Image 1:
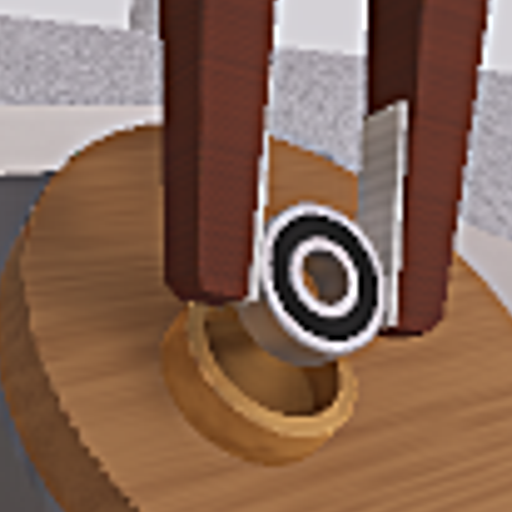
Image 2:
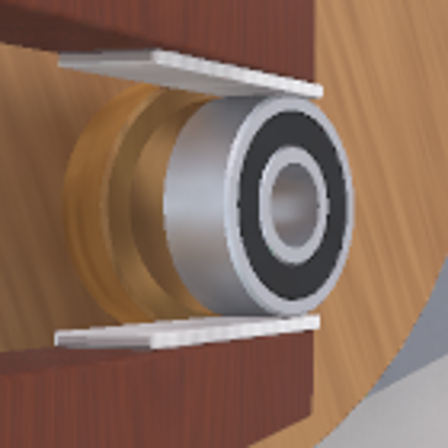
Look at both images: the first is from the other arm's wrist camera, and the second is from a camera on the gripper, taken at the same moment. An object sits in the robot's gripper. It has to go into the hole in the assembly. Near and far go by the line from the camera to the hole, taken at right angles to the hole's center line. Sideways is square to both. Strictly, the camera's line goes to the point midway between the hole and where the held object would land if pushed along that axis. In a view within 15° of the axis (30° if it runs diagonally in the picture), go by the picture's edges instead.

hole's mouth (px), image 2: [228, 206]
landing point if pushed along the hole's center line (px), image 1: [265, 328]
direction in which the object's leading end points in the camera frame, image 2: [-0.90, 0.02, 0.43]
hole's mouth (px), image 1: [273, 352]
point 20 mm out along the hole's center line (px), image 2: [376, 203]

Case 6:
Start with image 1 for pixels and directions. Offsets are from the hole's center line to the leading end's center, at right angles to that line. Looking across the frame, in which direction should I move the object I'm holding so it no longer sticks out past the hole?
To the right.

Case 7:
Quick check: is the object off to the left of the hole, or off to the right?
It's off to the left.
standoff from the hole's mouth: 6.5 mm

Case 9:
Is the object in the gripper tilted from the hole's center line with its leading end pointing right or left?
left

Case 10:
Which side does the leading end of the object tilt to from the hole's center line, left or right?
left

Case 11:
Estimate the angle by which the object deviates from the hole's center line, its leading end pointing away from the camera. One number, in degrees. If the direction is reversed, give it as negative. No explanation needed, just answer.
15

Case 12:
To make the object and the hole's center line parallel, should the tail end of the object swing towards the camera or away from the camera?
away
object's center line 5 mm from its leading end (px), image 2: [287, 205]

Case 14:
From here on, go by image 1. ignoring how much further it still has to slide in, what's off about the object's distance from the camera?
it's too far
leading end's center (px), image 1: [295, 293]
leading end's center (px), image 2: [234, 206]
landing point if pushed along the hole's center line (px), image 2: [190, 207]
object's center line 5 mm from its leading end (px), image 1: [321, 279]
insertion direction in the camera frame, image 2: [-0.70, 0.02, 0.72]
